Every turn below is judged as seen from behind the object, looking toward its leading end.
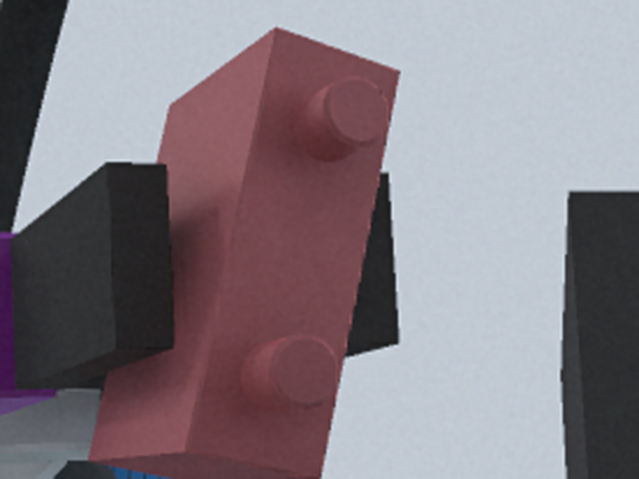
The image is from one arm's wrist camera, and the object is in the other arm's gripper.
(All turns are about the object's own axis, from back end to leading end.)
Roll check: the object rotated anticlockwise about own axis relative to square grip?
Yes
